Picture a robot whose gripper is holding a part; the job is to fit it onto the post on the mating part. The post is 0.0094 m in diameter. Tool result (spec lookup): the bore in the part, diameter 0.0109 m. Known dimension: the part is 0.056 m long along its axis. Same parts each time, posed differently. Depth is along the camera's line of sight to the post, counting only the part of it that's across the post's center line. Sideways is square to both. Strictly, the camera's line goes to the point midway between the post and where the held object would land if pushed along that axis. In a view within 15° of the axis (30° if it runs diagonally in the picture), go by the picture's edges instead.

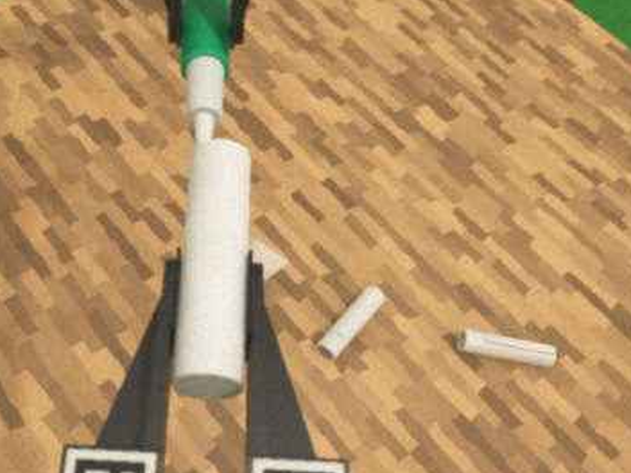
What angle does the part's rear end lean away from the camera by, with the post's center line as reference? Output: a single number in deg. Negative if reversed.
1
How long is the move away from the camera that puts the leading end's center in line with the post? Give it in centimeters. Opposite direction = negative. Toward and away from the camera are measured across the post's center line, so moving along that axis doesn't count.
0.08
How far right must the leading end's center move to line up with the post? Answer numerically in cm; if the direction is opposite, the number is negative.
-0.40

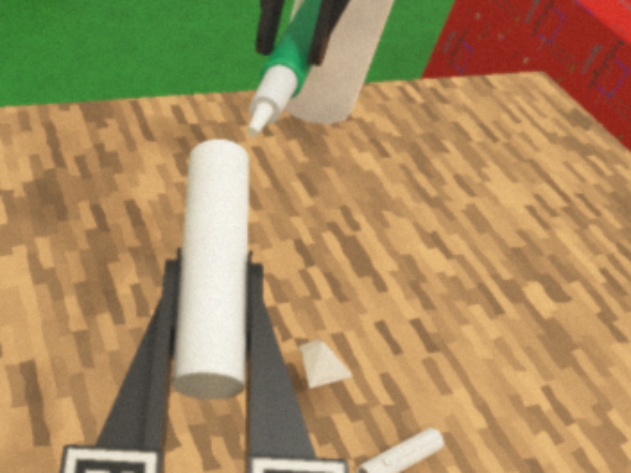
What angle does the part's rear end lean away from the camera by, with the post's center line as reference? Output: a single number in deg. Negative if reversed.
7
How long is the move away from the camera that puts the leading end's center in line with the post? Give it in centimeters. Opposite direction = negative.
0.50
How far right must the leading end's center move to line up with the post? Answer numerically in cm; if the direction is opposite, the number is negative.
0.39

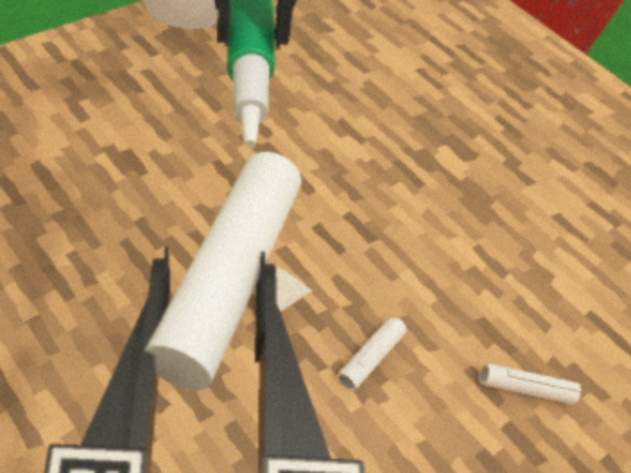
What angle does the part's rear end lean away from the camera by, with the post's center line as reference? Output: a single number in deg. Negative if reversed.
-4
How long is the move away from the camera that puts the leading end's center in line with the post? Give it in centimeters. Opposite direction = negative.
-0.15
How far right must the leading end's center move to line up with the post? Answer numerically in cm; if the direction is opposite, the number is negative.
-0.53

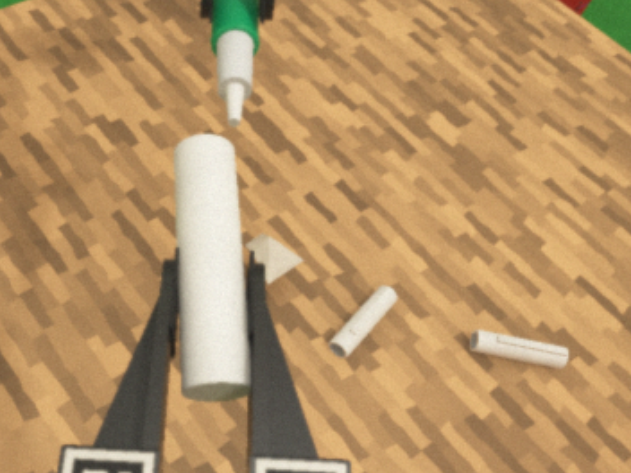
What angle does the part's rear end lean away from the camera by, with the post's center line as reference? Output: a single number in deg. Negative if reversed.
7
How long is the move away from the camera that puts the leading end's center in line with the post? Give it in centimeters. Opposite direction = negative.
0.29
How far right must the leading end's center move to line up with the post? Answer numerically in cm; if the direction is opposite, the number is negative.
0.69

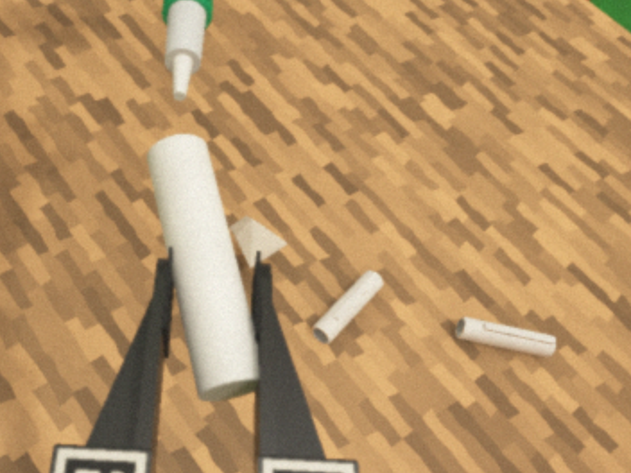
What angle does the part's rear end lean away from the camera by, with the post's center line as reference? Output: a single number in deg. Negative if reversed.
6
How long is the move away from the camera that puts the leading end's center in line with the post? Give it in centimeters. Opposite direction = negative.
-0.50
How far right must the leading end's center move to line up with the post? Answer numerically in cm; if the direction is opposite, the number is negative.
-0.05

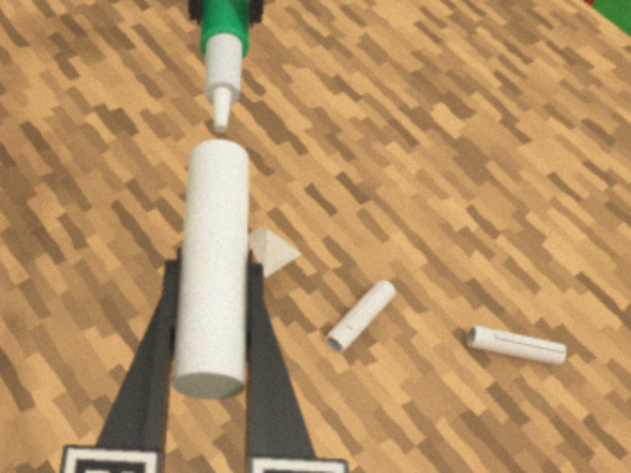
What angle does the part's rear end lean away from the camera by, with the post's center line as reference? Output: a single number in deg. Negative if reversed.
0
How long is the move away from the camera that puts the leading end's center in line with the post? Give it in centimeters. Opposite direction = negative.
0.00
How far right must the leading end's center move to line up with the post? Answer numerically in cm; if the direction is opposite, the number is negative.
0.00

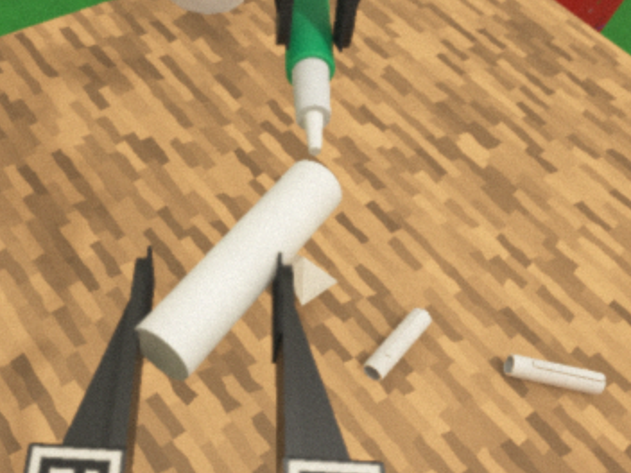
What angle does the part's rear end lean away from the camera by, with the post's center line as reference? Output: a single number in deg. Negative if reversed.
-9
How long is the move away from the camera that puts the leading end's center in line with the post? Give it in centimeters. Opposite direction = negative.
0.02
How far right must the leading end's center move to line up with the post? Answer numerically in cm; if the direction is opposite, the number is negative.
0.03

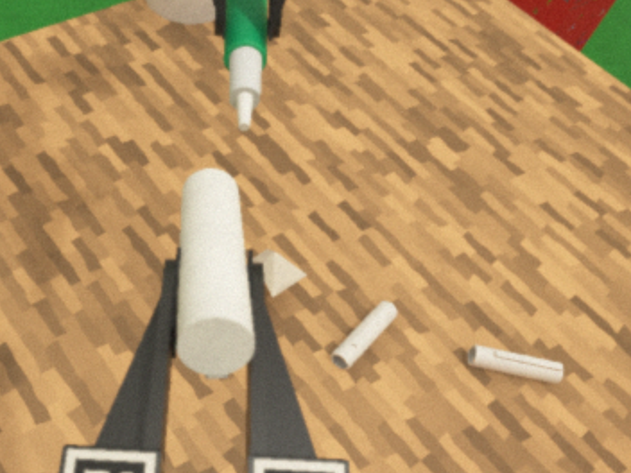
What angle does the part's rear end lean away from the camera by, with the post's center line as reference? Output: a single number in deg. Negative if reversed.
-19
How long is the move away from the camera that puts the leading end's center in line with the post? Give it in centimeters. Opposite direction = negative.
0.17
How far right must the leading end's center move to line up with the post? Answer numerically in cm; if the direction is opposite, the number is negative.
0.80
